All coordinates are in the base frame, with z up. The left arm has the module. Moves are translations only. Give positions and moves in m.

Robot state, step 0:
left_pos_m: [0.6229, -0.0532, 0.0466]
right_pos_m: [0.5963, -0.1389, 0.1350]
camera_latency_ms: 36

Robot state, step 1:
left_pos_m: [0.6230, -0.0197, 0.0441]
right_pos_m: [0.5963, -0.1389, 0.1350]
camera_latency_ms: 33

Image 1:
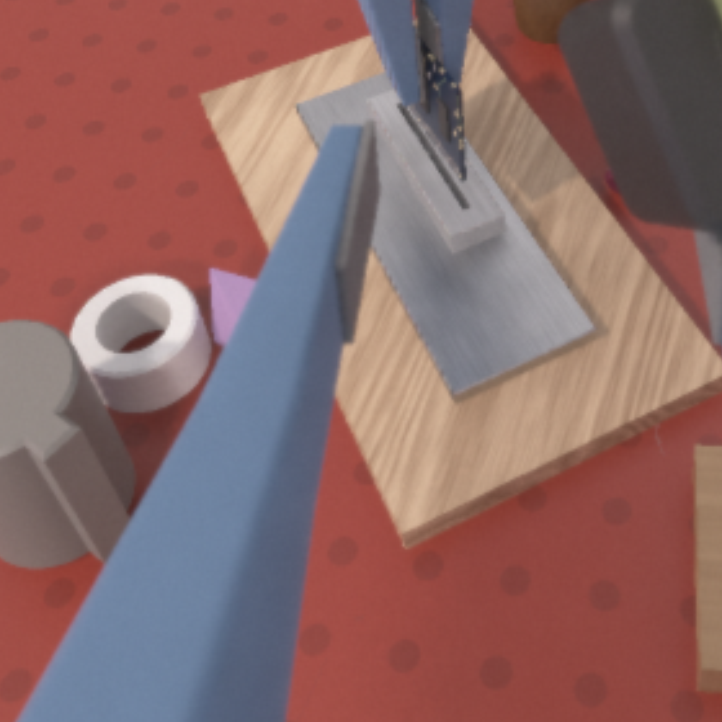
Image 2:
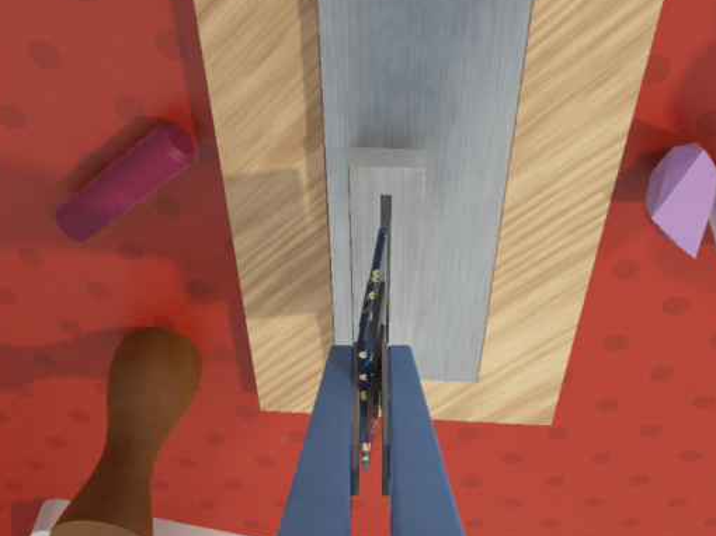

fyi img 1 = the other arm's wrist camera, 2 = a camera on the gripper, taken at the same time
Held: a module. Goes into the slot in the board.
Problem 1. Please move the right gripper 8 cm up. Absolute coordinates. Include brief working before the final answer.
Now at [0.5963, -0.1389, 0.1350]
Move by [0.0000, 0.0000, 0.0800]
x: 0.5963 + 0.0000 = 0.5963
y: -0.1389 + 0.0000 = -0.1389
z: 0.1350 + 0.0800 = 0.2150
Answer: [0.5963, -0.1389, 0.2150]

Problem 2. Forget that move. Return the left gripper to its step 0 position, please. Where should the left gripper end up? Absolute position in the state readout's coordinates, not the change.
[0.6229, -0.0532, 0.0466]
